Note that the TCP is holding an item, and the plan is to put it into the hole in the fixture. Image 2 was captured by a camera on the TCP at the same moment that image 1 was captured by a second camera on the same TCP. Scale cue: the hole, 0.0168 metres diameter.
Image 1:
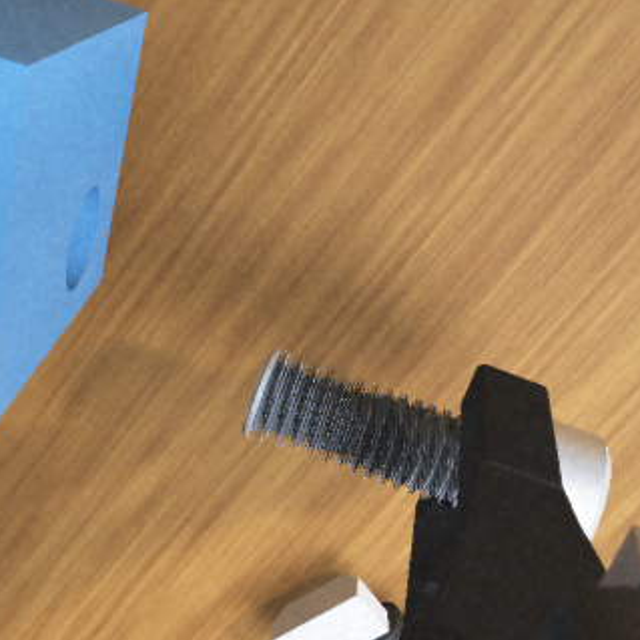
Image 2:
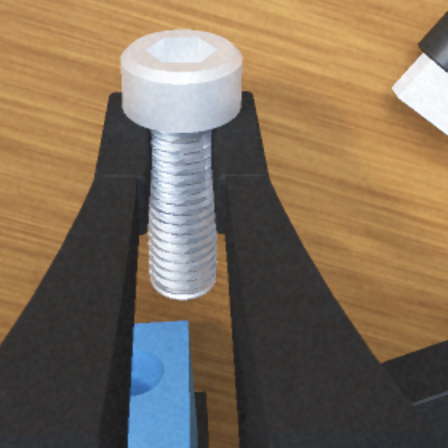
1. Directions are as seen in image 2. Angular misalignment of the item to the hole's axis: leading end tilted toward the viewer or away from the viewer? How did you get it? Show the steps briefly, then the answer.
Leading end at (182, 278)
50 mm back along its center line: (181, 87)
If it were straight, that would be at (166, 78)
The difference has a component of 8.7 px toward the viewer
At about 1.68 px/mm, that's 8.7 / 1.68 = 5.2 mm
Its tail end leans asin(5.2 / 50) = 6° that way, so its leading end points away from the viewer
Final answer: away

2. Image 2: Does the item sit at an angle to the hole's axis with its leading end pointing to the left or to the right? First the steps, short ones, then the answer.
Leading end at (182, 278)
50 mm back along its center line: (181, 87)
If it were straight, that would be at (166, 78)
The difference has a component of 13.5 px to the right
At about 4.75 px/mm, that's 13.5 / 4.75 = 2.8 mm
Its tail end leans asin(2.8 / 50) = 3° that way, so its leading end points to the left
Final answer: left

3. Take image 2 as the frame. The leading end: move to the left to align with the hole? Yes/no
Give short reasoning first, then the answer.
Leading end at (182, 278), hole at (131, 372)
Gap along the axis ≈ 31.2 mm
Pushed straight in, it lands at (192, 385)
Its miss has a component of 58.8 px to the right
Scale that way ≈ 3.98 px/mm
Offset = 58.8 / 3.98 = 14.8 mm
Final answer: yes

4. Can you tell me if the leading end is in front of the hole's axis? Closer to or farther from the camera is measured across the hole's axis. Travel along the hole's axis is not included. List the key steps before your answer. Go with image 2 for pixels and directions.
Image 2: leading end at (182, 278), hole at (131, 372)
Image 1: leading end at (257, 390), hole at (83, 238)
Let g be the gap along the axis, d the offset away from image 2's camera, and s the offset to the right in image 2
s ≈ 14.8 mm
In image 2 it looks 18.4 mm out along the axis: 0.76 g + 0.65 d - 0.03 s = 18.4
In image 1 it looks 30.7 mm out along the axis: 0.98 g + 0.17 d + 0.09 s = 30.7
Solving: g = 31.3 mm, d = -7.6 mm
Final answer: yes
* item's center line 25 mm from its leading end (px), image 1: (401, 441)
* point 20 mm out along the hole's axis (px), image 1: (213, 273)
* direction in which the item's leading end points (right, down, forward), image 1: [-0.93, -0.34, -0.16]
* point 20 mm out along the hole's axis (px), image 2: (124, 306)
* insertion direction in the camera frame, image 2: [0.07, 0.94, 0.33]
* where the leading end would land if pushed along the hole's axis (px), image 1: (58, 342)

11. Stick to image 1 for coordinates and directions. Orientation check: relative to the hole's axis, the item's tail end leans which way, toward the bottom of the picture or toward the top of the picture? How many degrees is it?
6 degrees down
